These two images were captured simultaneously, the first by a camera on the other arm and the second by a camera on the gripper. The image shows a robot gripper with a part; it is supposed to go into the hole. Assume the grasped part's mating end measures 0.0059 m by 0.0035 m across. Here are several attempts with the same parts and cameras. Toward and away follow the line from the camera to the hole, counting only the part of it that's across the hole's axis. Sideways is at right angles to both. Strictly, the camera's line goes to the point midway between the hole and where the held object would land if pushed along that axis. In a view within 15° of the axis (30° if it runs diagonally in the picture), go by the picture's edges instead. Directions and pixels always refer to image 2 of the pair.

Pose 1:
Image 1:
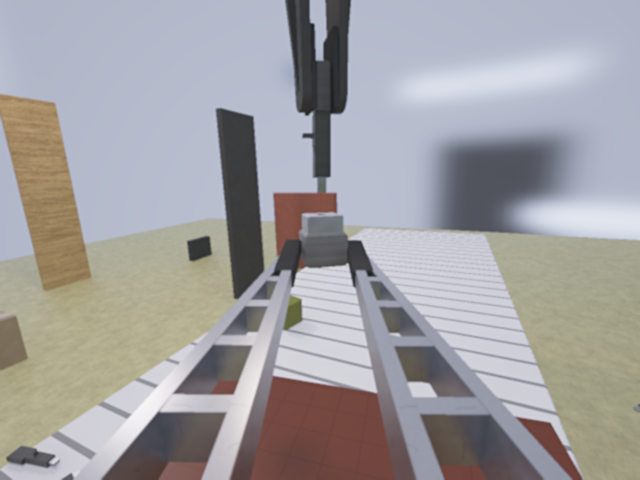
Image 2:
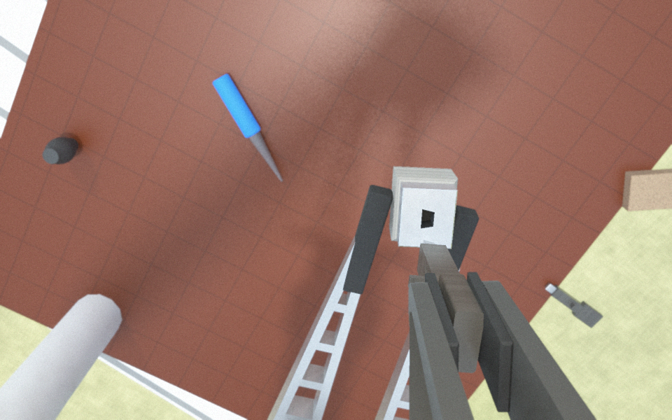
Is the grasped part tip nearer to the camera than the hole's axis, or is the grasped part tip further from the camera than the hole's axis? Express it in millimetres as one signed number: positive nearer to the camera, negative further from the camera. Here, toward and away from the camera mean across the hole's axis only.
-5
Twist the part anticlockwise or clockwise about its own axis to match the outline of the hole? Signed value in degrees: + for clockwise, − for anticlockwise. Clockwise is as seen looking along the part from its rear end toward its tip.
-2
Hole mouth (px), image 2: (427, 219)
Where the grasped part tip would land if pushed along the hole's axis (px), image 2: (423, 237)
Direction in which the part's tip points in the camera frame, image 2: [0.01, -0.28, 0.96]

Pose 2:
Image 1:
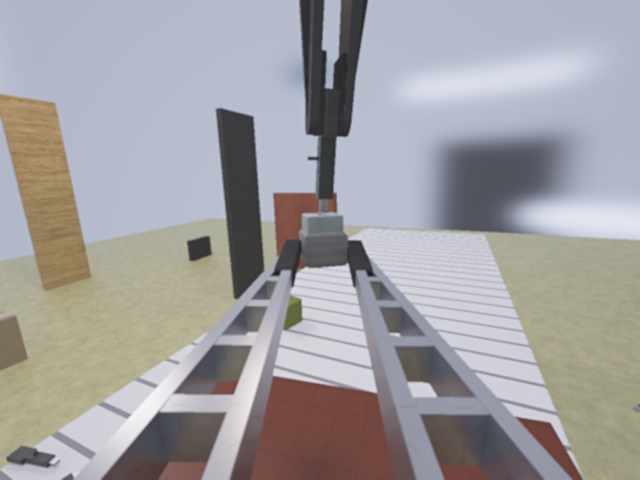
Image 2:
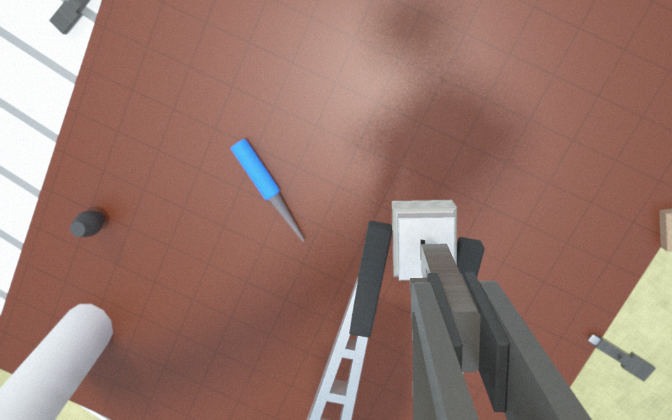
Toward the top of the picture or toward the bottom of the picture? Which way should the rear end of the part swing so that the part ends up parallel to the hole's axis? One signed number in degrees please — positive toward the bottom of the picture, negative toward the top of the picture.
-7
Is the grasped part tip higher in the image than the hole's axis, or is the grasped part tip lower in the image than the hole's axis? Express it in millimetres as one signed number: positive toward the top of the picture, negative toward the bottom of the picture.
0
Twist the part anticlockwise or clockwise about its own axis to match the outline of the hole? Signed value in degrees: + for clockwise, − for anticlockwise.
0
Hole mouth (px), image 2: (426, 249)
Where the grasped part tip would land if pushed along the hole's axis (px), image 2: (430, 248)
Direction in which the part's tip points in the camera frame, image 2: [0.03, -0.28, 0.96]

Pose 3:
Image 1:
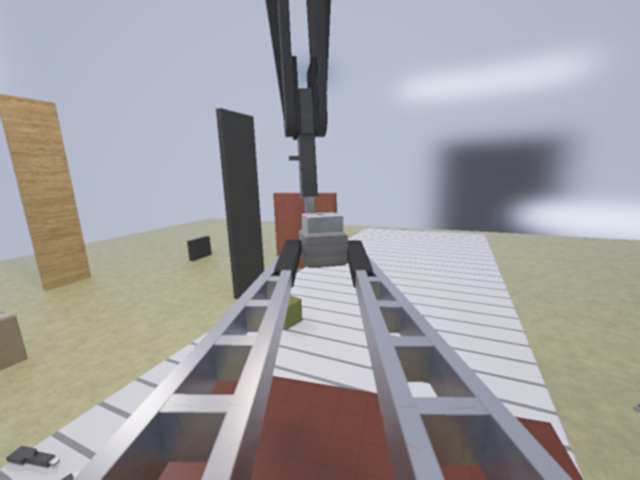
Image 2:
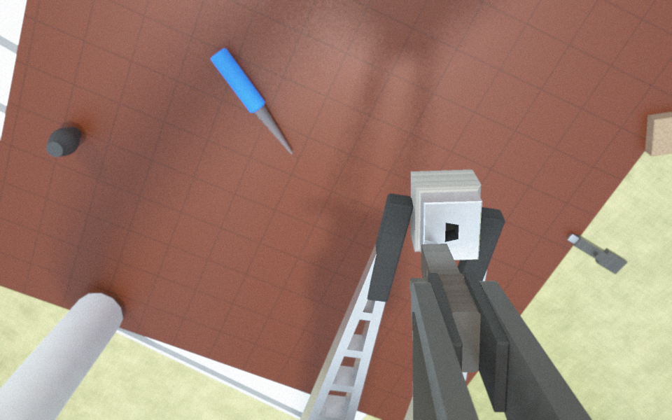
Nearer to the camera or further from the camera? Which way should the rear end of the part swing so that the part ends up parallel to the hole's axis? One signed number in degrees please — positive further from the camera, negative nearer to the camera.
6
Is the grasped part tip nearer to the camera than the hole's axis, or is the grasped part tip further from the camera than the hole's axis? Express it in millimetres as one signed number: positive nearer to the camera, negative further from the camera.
-2
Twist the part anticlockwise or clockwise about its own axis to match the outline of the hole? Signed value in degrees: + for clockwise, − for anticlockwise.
0
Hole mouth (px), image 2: (451, 232)
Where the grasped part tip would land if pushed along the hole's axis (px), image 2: (430, 246)
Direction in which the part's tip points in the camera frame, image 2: [0.03, -0.28, 0.96]

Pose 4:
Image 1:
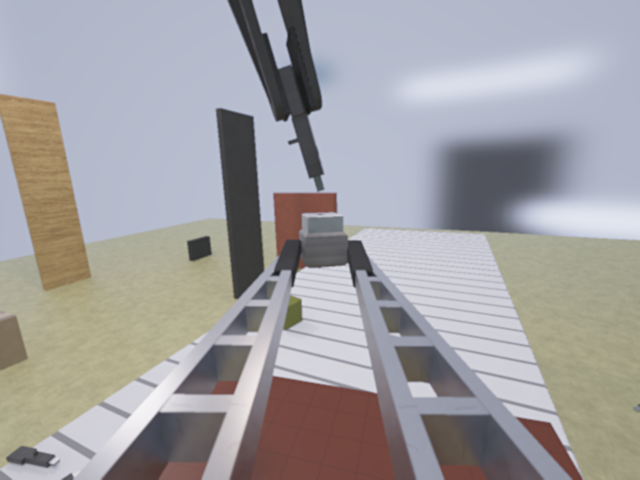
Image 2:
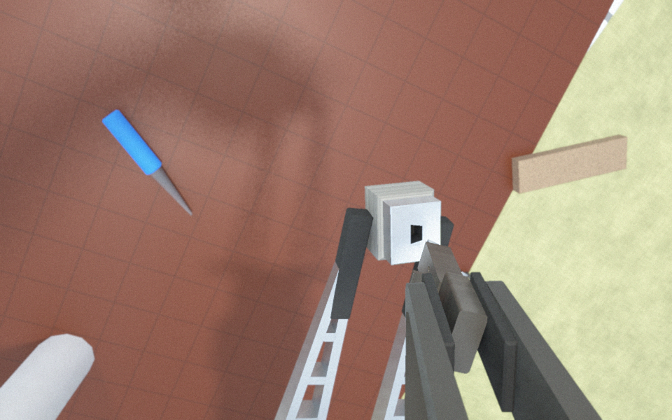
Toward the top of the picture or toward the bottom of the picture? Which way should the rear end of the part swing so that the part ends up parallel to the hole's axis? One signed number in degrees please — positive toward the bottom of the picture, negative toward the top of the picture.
-2
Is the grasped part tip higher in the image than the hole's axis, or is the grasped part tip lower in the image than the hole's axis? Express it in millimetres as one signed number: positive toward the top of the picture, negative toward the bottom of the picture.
-1
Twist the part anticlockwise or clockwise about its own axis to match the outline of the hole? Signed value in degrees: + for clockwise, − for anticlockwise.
-16
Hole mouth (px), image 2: (416, 233)
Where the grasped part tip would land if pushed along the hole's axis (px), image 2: (416, 237)
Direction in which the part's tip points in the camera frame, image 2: [0.03, -0.28, 0.96]

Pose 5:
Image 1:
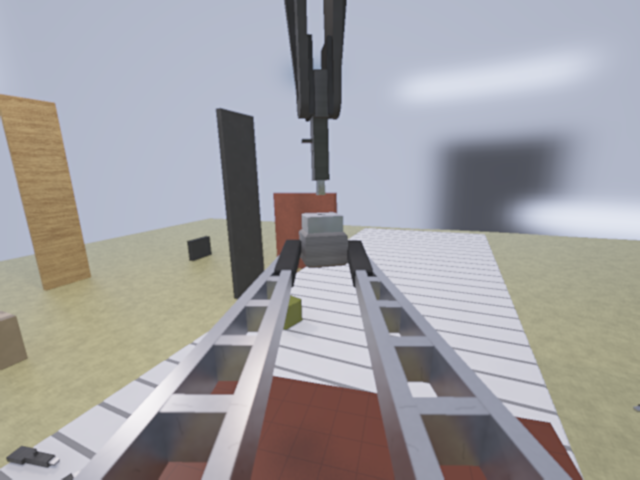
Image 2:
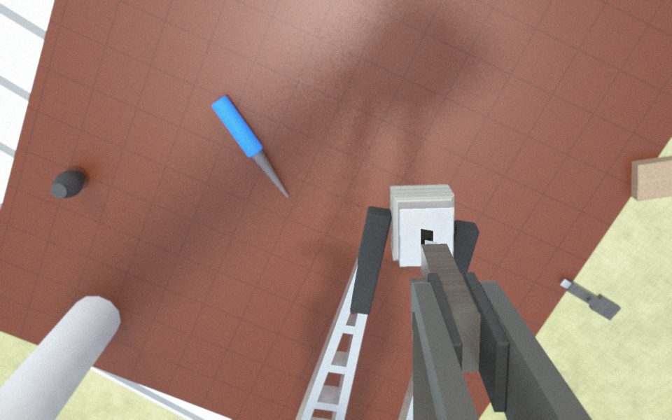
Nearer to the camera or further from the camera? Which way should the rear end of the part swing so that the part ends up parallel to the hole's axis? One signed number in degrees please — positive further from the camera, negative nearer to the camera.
0
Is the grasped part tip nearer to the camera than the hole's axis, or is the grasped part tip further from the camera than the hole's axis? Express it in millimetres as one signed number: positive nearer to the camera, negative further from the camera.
0
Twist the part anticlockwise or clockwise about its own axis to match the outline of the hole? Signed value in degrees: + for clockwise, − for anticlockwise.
0
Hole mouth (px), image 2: (426, 238)
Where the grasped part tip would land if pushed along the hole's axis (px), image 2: (426, 238)
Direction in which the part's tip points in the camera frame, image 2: [0.03, -0.28, 0.96]

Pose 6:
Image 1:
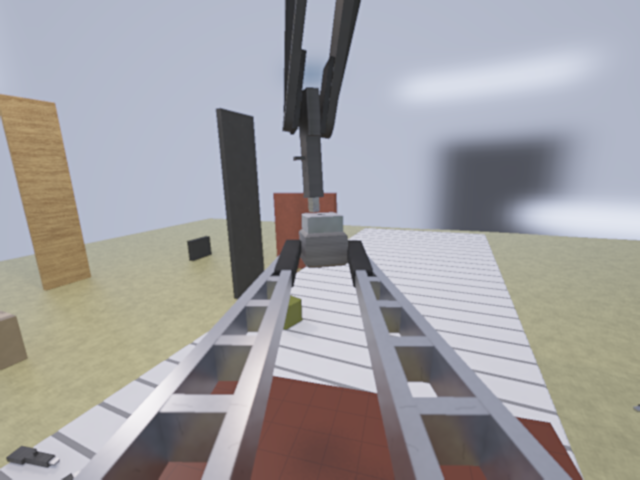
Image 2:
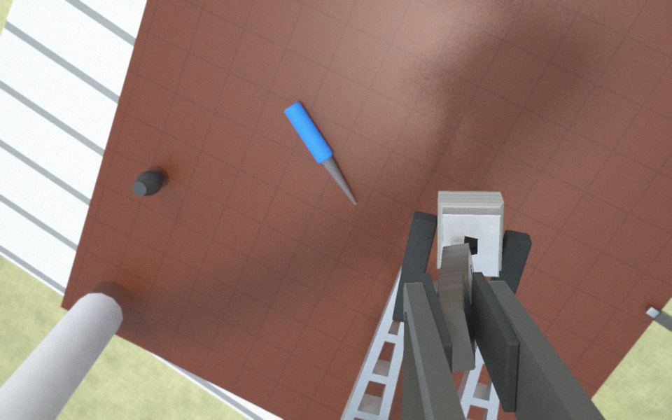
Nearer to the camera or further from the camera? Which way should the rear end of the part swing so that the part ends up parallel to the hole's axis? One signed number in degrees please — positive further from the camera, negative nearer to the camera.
-1
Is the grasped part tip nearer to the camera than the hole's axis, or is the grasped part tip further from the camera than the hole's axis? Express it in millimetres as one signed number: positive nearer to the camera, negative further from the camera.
0
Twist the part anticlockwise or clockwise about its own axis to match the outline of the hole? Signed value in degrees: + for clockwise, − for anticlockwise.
12
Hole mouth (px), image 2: (470, 246)
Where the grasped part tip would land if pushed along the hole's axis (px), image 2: (458, 248)
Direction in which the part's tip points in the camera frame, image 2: [0.22, -0.28, 0.94]
